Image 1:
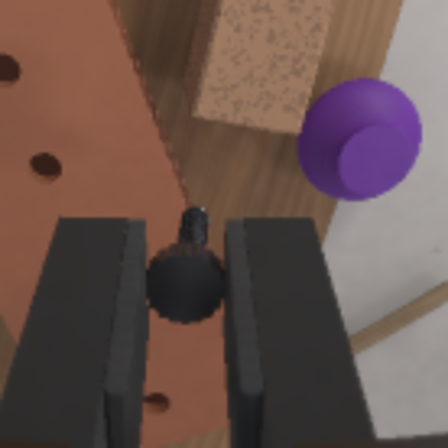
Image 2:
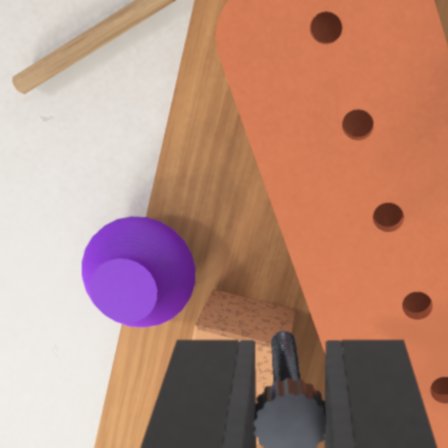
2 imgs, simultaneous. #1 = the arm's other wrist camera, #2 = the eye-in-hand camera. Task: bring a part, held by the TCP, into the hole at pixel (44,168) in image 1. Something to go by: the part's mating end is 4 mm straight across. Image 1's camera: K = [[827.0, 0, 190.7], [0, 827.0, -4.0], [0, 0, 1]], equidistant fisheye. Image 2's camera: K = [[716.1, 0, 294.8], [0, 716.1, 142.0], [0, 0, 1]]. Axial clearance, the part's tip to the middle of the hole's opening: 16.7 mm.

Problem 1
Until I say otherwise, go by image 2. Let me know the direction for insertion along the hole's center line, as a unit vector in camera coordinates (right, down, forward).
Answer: [0.09, -0.21, 0.97]

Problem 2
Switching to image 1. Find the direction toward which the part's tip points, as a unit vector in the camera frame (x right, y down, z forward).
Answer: [0.06, -0.15, 0.99]

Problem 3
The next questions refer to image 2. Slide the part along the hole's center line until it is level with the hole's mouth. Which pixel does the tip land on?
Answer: (293, 296)

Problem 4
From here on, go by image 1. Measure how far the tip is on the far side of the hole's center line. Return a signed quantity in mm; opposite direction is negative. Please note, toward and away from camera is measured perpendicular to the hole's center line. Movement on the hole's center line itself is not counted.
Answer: 0

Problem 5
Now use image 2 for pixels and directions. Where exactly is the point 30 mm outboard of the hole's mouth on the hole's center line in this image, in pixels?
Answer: (434, 400)

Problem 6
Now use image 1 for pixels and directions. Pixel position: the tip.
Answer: (195, 218)

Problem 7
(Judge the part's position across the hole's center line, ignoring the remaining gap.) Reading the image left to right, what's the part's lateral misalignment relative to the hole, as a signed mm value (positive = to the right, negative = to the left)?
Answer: +22 mm

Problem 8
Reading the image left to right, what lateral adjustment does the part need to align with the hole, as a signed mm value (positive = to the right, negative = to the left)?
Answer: -22 mm

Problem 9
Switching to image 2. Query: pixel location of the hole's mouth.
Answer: (417, 305)

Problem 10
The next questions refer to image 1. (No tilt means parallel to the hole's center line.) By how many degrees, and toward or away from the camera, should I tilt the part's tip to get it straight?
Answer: 3 degrees, toward the camera.

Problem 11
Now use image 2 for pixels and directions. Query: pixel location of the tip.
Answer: (283, 341)

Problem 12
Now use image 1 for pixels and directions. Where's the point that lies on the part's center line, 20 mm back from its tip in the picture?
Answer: (185, 287)

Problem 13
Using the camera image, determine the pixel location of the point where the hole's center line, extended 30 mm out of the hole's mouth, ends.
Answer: (27, 266)

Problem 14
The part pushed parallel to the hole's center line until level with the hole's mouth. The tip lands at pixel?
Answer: (185, 169)

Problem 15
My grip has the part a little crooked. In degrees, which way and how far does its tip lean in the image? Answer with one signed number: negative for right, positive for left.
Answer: -9°

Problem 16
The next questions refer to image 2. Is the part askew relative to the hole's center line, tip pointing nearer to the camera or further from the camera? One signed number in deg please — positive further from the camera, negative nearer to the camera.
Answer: -3
